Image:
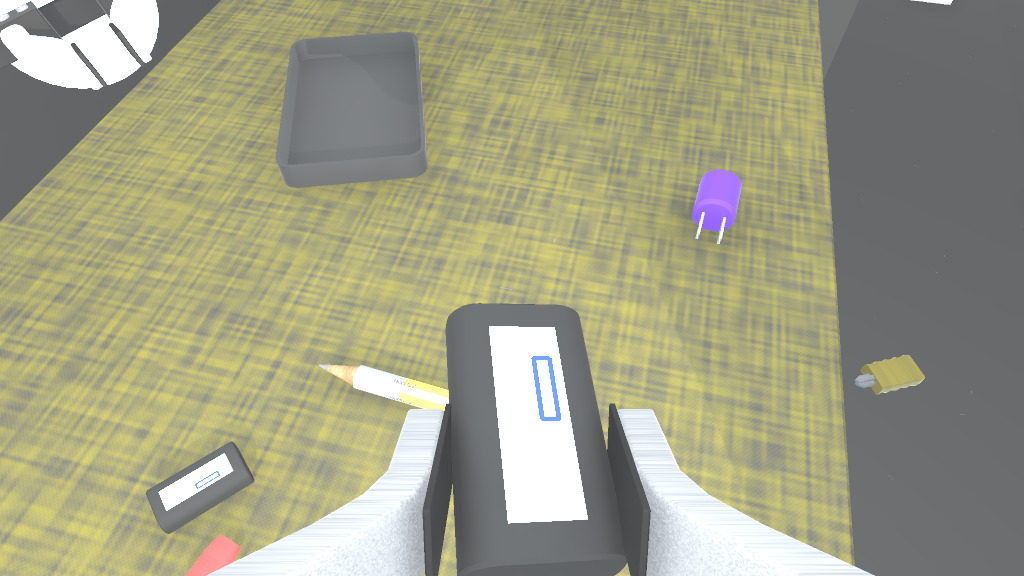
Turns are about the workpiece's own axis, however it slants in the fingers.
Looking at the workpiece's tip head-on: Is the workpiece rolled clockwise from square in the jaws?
no

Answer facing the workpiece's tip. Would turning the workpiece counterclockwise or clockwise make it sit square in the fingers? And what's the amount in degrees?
10° clockwise

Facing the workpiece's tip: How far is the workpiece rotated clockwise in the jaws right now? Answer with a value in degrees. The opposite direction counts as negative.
-10

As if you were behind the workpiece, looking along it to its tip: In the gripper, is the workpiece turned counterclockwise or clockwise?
clockwise
